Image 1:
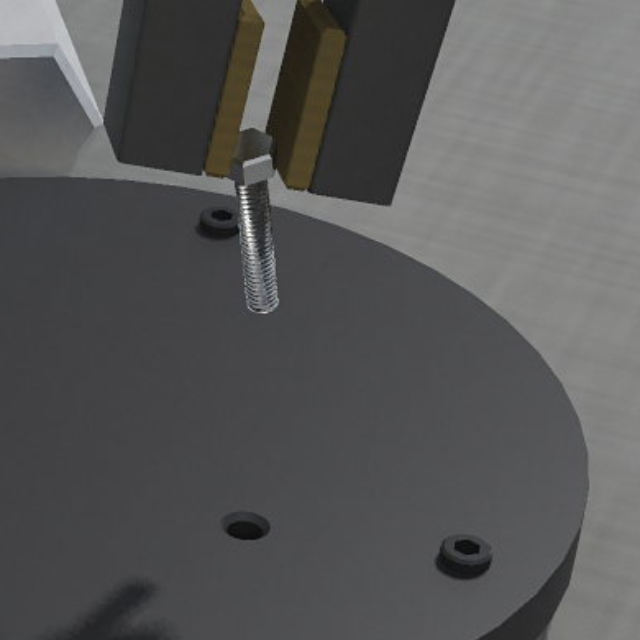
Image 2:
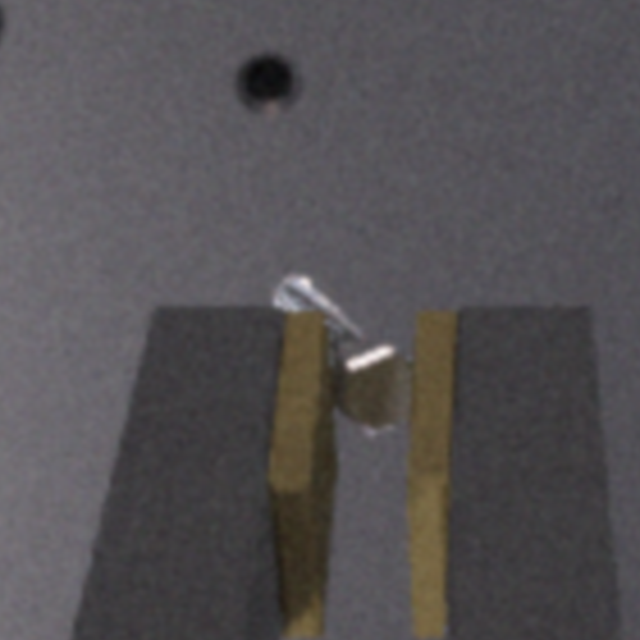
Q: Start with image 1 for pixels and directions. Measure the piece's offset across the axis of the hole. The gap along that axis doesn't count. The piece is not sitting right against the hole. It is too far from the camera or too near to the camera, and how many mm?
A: Too far from the camera, by 5 mm.
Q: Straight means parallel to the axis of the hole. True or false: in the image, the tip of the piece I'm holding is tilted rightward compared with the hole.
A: True
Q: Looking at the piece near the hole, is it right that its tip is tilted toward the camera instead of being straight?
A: No
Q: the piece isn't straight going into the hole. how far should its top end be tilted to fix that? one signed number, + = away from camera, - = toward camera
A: +13°
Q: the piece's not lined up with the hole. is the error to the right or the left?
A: to the left
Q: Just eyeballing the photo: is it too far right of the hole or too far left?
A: It's too far left.
